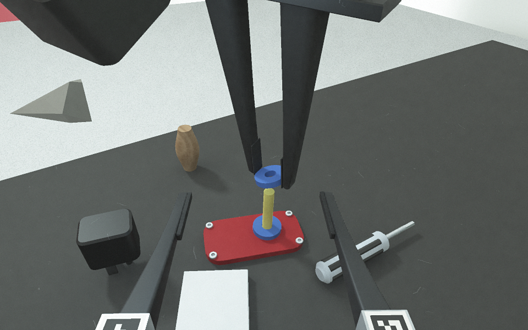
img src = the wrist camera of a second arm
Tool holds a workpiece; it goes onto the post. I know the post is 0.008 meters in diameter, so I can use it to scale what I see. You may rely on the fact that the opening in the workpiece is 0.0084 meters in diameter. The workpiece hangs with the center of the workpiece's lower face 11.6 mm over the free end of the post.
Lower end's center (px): (271, 179)
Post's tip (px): (269, 191)
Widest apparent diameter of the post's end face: 11 px
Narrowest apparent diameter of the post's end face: 7 px
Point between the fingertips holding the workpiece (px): (271, 177)
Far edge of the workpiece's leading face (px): (272, 170)
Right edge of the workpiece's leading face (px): (287, 176)
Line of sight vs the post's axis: 46°
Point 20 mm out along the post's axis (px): (270, 170)
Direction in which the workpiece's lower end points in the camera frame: [0.22, 0.84, 0.49]
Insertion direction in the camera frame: [-0.03, 0.78, 0.63]
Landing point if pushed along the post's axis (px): (270, 190)
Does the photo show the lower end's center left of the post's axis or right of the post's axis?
Right
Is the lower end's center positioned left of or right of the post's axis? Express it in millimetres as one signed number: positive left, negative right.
-1.2
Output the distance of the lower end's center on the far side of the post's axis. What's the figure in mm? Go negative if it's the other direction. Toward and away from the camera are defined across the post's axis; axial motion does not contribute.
0.7
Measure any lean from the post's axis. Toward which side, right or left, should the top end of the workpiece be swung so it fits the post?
right
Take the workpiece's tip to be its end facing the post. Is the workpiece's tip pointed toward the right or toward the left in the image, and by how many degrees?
Toward the right, 15°
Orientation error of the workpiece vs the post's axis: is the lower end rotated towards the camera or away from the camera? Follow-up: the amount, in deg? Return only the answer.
Towards, 8°
